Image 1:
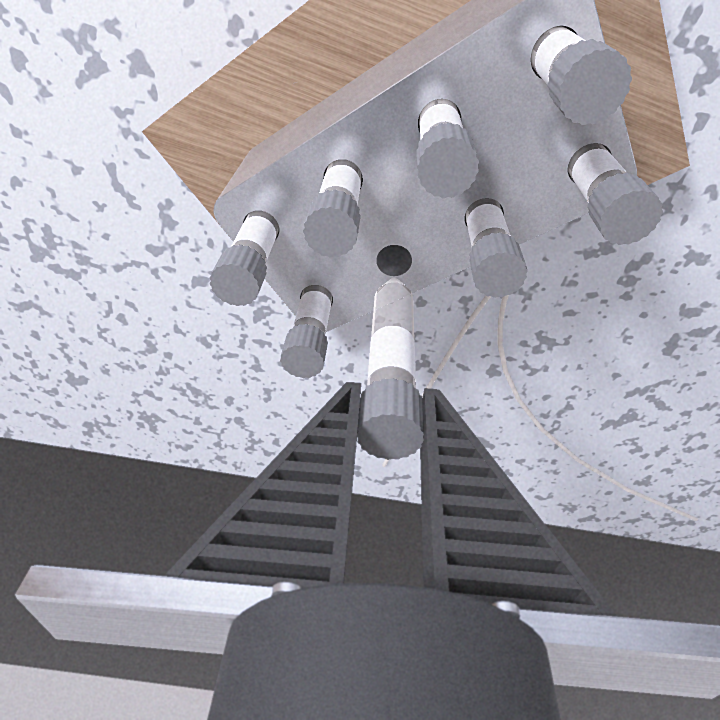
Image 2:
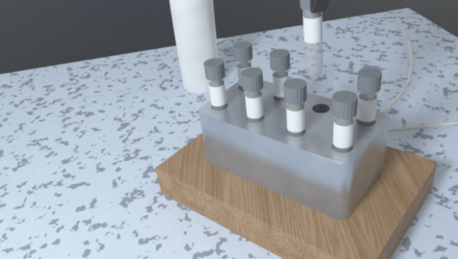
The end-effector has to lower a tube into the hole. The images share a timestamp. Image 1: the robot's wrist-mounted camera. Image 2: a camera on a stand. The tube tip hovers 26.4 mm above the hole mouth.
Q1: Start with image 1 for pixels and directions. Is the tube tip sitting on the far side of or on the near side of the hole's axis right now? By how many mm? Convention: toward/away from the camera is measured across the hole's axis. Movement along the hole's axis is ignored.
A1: 6.5 mm to the near side
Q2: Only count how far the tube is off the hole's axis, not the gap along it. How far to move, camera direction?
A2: 6.5 mm away from the camera.
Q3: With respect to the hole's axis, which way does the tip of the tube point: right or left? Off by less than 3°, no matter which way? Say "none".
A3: none
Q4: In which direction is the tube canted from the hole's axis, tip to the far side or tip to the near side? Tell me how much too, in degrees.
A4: 2° to the far side
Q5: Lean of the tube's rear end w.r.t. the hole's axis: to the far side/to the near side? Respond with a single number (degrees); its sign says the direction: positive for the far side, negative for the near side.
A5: -2
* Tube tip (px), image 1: (394, 281)
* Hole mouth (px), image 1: (394, 260)
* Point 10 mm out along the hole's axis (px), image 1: (393, 273)
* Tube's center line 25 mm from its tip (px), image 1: (393, 319)
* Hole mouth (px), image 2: (321, 108)
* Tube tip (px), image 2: (314, 83)
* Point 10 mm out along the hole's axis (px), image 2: (321, 98)
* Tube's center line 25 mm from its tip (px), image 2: (313, 55)
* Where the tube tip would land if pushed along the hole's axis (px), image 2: (314, 110)
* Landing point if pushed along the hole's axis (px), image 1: (395, 247)
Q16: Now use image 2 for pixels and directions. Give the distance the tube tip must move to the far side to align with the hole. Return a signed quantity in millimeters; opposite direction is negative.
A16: 3.1
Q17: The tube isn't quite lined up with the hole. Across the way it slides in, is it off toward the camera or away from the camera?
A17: toward
